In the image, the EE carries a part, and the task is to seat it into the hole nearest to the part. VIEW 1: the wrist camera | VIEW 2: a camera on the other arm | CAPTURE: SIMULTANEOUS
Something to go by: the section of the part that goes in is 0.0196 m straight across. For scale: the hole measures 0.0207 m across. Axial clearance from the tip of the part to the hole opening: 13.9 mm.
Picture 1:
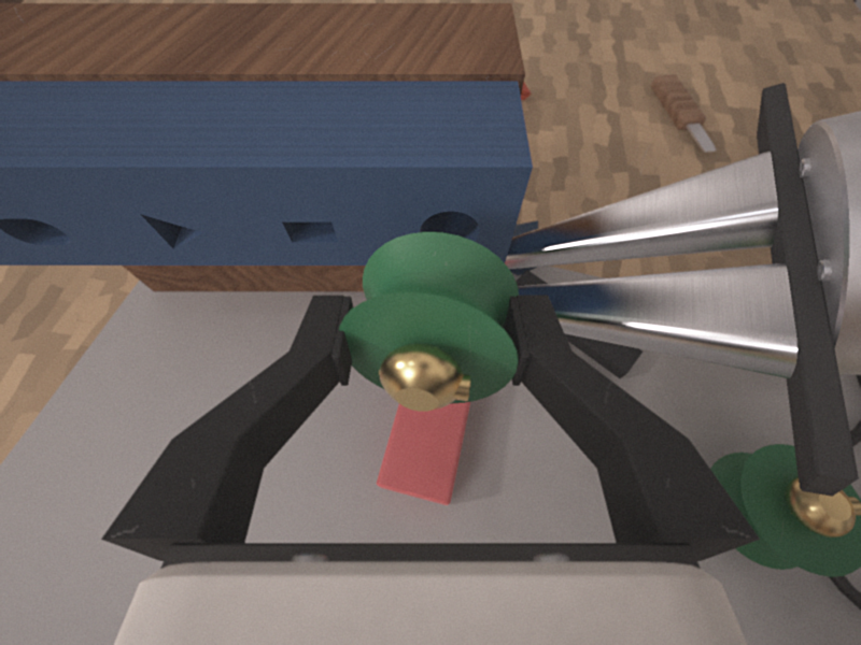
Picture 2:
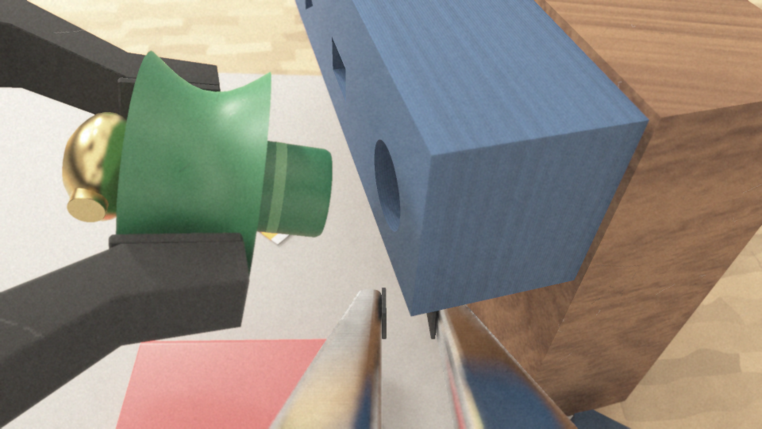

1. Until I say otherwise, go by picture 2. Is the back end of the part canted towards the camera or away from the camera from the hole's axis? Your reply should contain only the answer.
towards
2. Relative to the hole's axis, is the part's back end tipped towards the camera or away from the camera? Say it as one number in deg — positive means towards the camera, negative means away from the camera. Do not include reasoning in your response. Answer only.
3
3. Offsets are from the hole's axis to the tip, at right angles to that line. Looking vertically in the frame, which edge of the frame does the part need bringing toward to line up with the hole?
The bottom edge
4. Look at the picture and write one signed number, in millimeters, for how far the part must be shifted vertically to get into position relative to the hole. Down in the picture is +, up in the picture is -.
+0.6 mm
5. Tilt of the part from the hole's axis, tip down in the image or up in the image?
down
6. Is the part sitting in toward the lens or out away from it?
out
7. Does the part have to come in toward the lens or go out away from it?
in
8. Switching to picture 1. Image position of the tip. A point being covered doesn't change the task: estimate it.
[445, 266]
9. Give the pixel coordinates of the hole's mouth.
[449, 232]
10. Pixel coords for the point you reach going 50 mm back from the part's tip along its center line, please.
[417, 397]
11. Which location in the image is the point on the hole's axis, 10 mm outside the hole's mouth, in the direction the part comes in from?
[450, 255]
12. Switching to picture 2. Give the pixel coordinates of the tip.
[323, 193]
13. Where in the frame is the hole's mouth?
[386, 185]
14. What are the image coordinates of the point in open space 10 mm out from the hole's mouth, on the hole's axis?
[342, 193]
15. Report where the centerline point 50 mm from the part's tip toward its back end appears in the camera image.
[73, 162]
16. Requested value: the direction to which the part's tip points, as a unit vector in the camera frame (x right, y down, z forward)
[0.96, 0.11, 0.27]
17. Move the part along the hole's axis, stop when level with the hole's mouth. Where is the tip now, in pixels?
[384, 183]
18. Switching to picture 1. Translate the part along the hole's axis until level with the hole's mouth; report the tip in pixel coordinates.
[444, 234]
